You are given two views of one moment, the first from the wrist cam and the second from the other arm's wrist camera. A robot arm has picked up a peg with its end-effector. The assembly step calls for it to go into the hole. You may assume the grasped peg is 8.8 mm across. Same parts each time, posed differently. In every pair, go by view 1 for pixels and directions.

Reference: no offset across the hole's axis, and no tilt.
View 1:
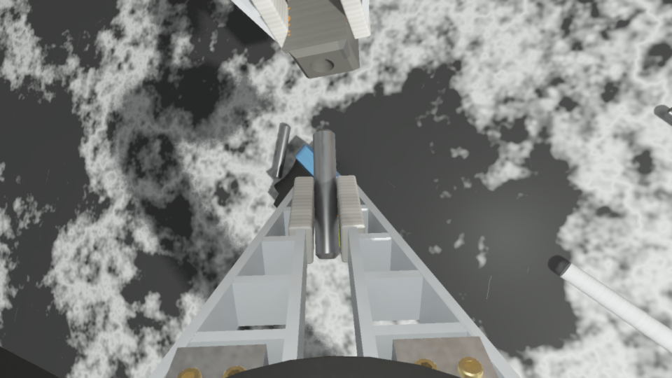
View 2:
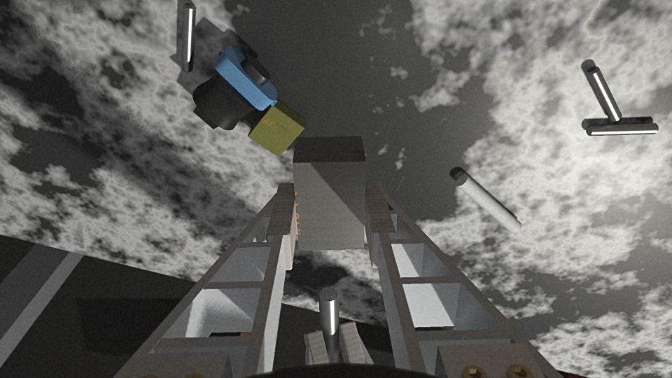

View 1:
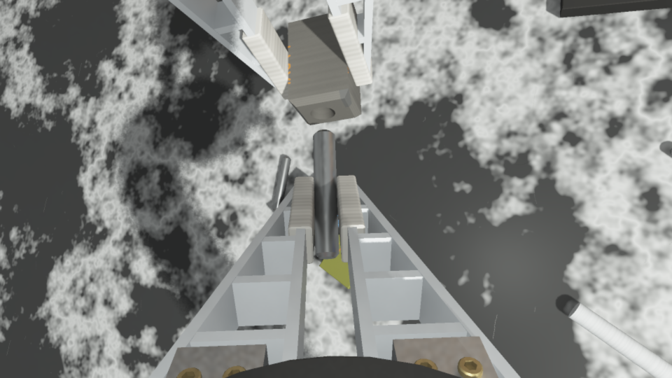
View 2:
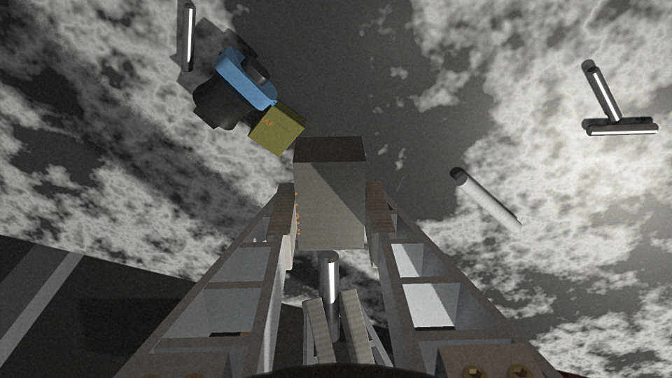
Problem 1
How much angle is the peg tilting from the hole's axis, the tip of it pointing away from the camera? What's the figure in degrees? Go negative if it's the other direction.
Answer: 0

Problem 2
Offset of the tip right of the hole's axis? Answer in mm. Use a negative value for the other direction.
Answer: 0.2

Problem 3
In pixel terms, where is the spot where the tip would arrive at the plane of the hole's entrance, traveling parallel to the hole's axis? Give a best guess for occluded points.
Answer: x=323, y=113

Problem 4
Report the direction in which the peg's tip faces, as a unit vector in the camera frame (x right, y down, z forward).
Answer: [-0.03, -0.95, 0.31]

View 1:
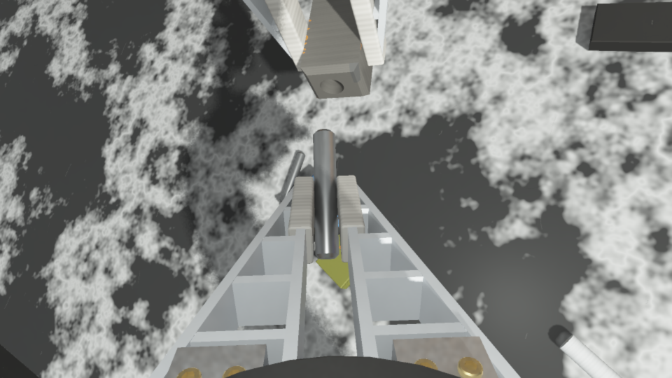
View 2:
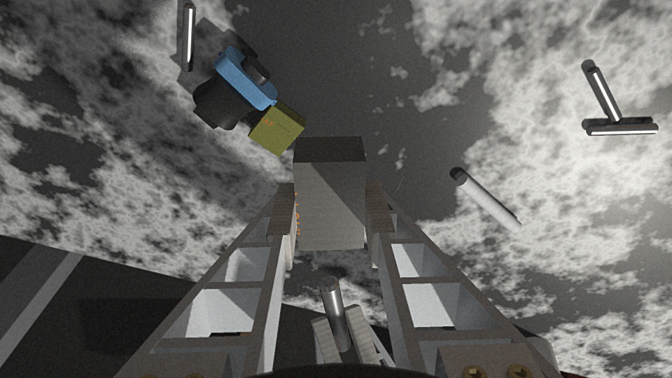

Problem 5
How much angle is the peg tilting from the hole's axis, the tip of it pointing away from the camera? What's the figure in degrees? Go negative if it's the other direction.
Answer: -5

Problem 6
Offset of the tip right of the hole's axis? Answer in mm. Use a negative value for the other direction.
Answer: -0.5

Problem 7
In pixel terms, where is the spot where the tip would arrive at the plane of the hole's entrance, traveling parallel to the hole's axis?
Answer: x=331, y=84

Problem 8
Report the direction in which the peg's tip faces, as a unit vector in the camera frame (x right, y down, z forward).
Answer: [-0.03, -0.96, 0.27]

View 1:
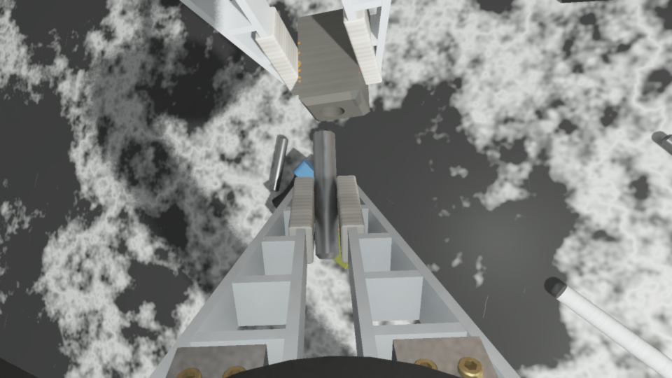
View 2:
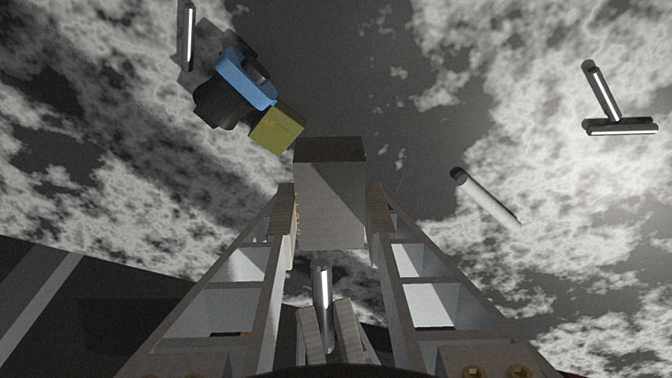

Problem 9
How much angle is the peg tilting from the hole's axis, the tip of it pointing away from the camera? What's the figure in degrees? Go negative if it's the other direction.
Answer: 2

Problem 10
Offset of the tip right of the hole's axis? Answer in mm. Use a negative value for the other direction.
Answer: -3.7

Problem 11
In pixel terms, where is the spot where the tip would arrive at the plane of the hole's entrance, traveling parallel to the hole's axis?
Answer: x=323, y=108

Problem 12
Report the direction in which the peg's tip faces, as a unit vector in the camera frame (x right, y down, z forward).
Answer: [-0.03, -0.96, 0.27]

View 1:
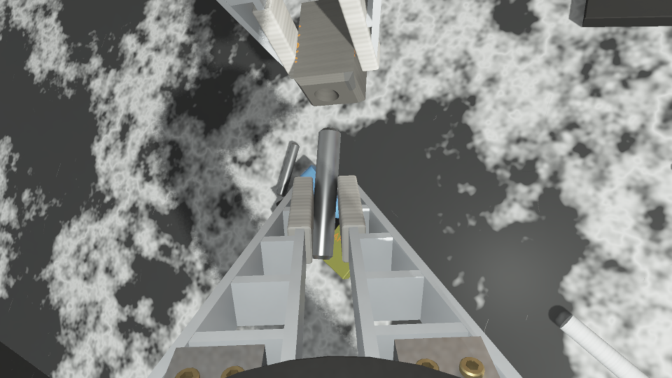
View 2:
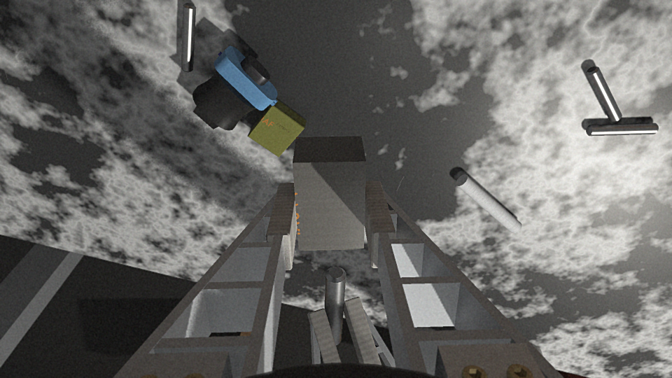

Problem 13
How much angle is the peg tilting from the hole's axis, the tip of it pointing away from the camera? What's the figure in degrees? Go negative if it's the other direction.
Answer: -9

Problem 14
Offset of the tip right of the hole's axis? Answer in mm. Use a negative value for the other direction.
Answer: 2.4

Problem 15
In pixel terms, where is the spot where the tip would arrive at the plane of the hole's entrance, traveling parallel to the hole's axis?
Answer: x=332, y=91

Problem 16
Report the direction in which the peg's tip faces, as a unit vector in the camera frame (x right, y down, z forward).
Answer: [0.07, -0.99, 0.16]

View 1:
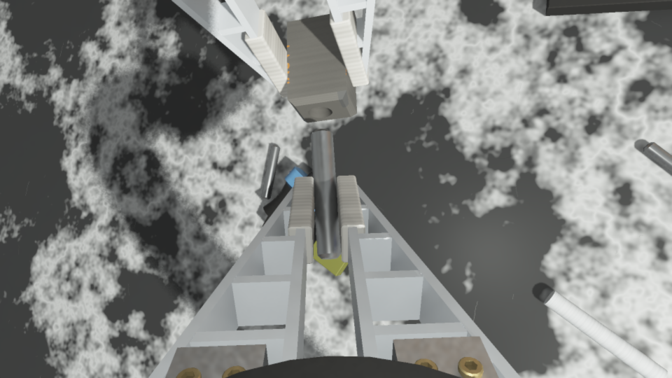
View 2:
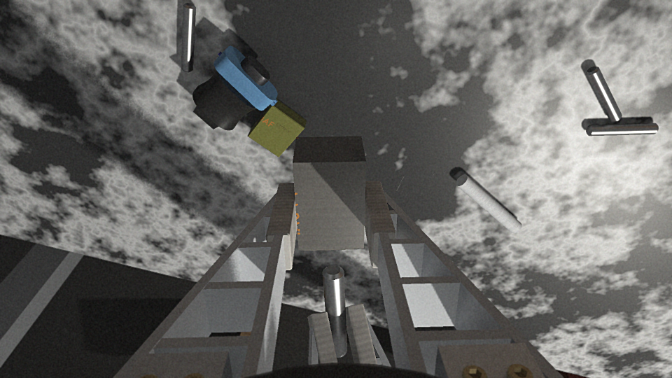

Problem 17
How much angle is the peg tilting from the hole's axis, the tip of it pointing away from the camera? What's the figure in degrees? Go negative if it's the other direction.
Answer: 0

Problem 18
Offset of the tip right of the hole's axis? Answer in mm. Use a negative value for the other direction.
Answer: 0.3

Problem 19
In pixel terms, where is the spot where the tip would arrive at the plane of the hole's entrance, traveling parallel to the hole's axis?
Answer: x=320, y=105

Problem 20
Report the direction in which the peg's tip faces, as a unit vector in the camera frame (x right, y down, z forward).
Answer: [-0.07, -0.96, 0.26]
